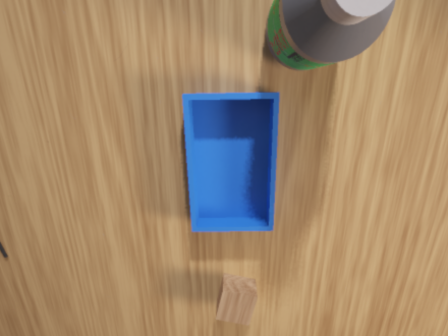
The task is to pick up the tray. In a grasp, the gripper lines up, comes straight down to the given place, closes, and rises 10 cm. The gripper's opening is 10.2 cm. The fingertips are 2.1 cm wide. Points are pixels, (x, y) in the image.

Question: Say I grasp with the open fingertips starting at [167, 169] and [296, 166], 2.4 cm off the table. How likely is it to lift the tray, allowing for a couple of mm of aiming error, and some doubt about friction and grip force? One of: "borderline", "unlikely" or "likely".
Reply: borderline
